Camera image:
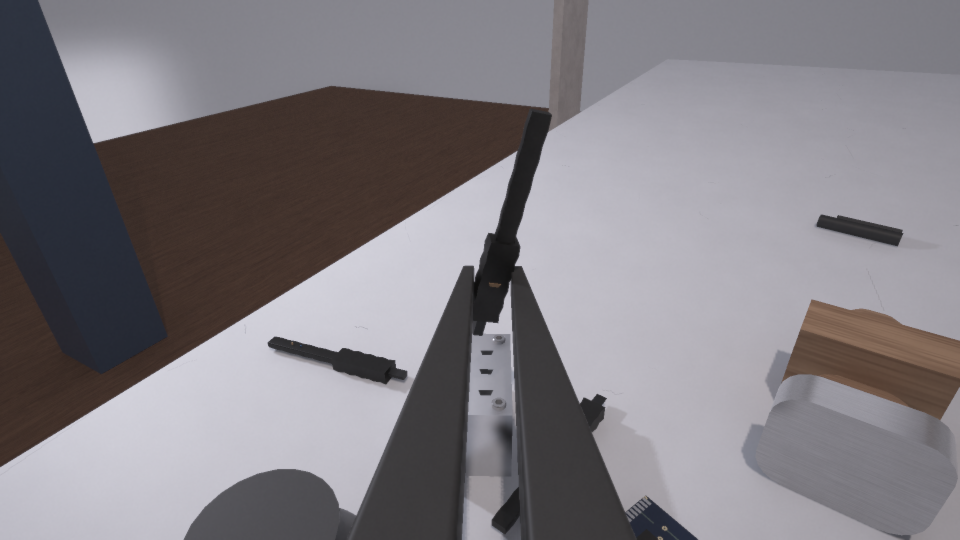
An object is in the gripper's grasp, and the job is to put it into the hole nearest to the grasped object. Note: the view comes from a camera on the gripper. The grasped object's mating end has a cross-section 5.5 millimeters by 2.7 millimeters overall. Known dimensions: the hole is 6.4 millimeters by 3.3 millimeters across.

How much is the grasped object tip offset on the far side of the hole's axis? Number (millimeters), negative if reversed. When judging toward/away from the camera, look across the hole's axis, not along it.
1

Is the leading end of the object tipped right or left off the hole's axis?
Left

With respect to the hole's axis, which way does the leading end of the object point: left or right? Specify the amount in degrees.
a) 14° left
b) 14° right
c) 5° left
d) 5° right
a

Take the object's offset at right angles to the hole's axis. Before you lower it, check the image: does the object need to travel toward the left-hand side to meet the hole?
No

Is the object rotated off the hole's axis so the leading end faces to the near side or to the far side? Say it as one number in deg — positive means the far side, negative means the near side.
1

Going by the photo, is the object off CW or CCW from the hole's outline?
It's off 10° CCW.

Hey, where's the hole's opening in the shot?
(485, 392)

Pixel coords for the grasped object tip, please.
(477, 333)

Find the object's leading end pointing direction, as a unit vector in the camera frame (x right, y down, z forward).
[-0.23, 0.84, 0.50]

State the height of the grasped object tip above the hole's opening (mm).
30

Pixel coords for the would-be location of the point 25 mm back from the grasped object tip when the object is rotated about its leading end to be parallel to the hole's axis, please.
(476, 278)

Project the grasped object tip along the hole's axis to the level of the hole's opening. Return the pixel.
(478, 392)
